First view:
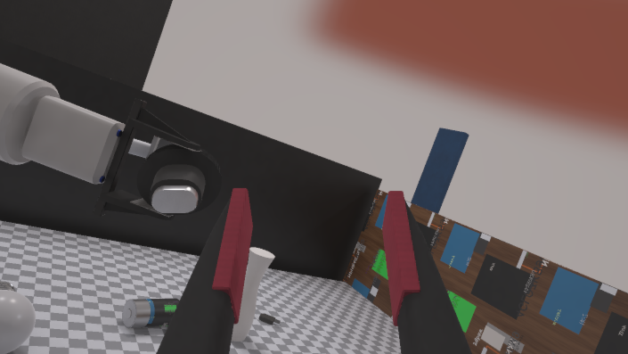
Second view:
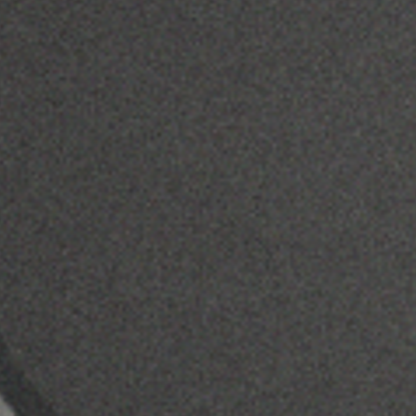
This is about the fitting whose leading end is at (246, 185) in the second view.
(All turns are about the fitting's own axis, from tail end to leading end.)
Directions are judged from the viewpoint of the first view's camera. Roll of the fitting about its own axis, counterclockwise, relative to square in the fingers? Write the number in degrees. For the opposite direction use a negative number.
+20
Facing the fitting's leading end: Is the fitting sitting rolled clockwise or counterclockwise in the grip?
Counterclockwise
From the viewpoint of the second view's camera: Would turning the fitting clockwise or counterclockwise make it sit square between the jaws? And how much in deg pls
Counterclockwise, 20 degrees
